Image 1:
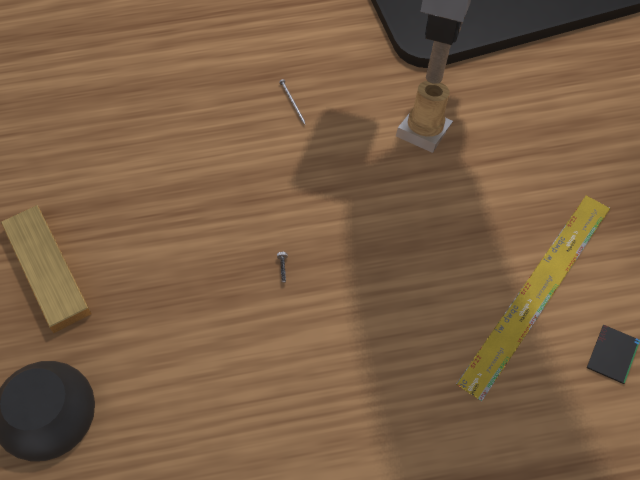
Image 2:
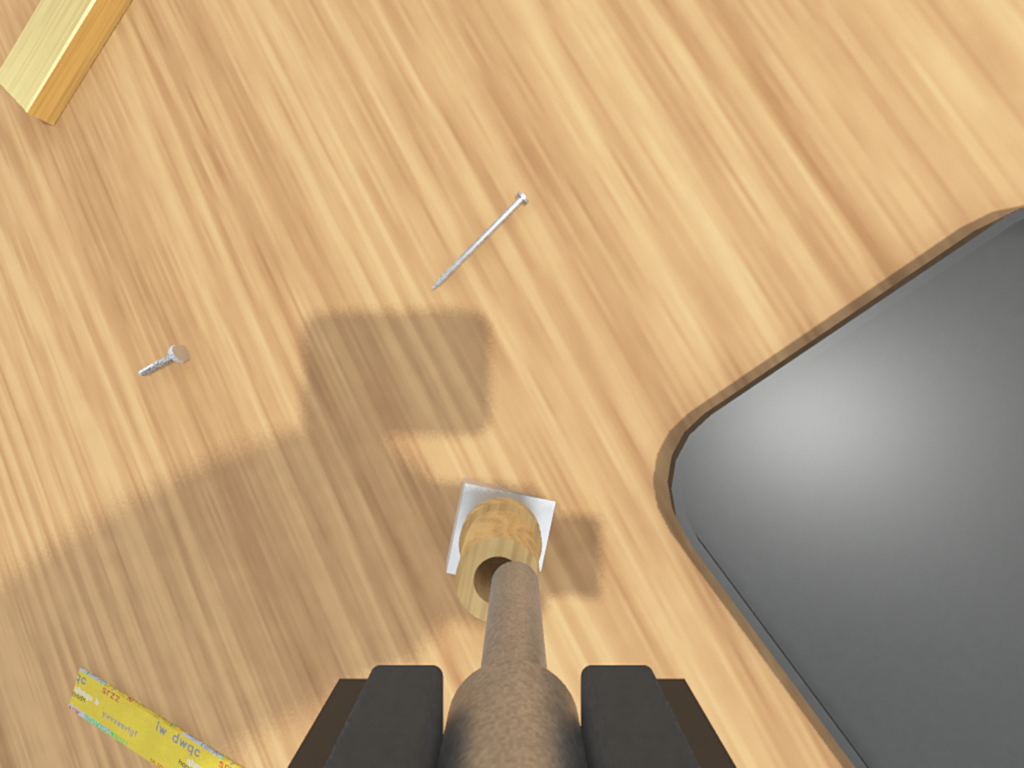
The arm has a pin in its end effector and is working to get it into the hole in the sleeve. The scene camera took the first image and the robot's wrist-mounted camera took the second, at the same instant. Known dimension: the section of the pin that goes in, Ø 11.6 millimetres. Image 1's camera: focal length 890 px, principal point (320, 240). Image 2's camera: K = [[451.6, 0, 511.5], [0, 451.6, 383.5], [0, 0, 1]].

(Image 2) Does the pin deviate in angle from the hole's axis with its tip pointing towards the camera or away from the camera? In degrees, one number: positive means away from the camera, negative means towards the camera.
0
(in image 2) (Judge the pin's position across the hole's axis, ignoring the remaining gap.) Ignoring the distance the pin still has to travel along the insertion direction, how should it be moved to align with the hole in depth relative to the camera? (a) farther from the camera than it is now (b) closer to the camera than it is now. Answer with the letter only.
a
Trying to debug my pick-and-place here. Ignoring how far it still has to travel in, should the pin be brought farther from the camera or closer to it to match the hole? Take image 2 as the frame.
Farther
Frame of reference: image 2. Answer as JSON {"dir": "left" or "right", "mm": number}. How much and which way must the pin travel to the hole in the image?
{"dir": "left", "mm": 4.3}
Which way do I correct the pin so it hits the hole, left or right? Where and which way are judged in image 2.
left
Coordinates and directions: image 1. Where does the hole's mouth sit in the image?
(433, 90)
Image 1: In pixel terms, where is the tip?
(434, 78)
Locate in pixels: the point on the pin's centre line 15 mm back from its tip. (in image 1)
(438, 61)
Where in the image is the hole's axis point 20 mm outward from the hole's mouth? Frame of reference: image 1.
(439, 67)
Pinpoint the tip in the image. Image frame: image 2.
(515, 584)
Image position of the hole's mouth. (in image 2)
(498, 580)
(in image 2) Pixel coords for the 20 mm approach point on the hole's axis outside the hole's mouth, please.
(495, 623)
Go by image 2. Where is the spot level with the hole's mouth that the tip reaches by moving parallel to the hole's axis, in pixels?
(514, 572)
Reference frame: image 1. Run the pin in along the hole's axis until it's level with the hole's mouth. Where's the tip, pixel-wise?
(432, 86)
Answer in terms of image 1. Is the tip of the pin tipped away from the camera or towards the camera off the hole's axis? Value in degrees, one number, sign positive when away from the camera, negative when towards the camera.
1
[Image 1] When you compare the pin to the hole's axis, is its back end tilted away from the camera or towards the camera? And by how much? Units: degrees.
1° towards
